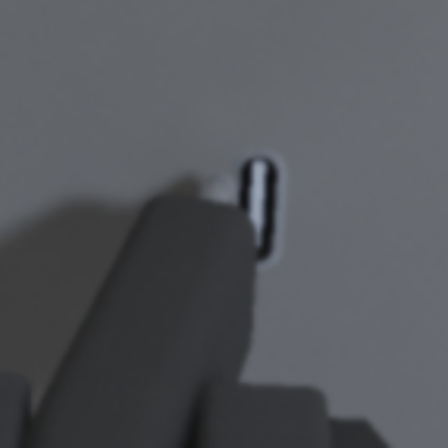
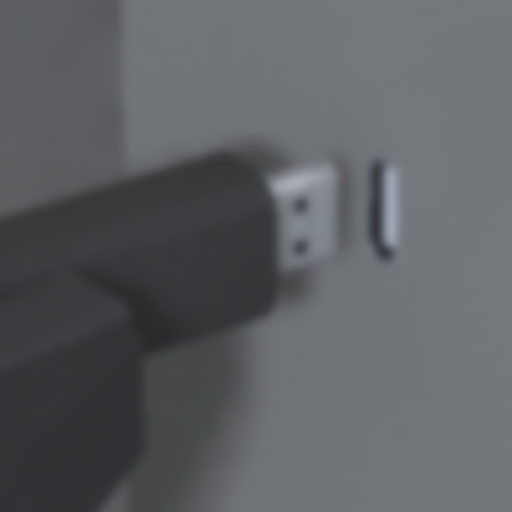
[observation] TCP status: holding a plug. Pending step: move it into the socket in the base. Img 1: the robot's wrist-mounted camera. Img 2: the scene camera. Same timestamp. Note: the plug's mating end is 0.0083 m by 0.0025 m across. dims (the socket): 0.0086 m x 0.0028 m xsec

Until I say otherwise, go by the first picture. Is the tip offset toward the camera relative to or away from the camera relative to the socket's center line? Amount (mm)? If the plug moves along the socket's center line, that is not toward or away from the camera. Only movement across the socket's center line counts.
toward, 0.4 mm

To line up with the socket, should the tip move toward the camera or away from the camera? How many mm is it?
away, 0.4 mm

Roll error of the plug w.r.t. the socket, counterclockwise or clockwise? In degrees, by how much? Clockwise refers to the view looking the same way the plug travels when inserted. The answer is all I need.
0°

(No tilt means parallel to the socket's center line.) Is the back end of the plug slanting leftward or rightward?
It slants leftward.

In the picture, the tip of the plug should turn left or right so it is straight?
left

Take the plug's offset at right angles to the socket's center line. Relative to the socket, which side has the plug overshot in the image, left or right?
Left

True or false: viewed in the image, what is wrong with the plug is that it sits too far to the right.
False

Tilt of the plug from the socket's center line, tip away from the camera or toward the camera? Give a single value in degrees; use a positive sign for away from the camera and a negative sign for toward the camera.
+1
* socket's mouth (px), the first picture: x=257, y=209
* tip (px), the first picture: x=219, y=224
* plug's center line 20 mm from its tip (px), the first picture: x=149, y=388
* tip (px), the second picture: x=330, y=206
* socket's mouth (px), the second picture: x=382, y=210
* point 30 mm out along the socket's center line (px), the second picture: x=85, y=354
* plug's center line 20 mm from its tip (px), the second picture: x=100, y=278
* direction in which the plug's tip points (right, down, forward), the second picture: [0.84, -0.31, 0.45]
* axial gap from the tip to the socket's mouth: 2.8 mm
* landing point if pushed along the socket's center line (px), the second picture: x=357, y=193
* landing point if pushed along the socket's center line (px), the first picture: x=219, y=204
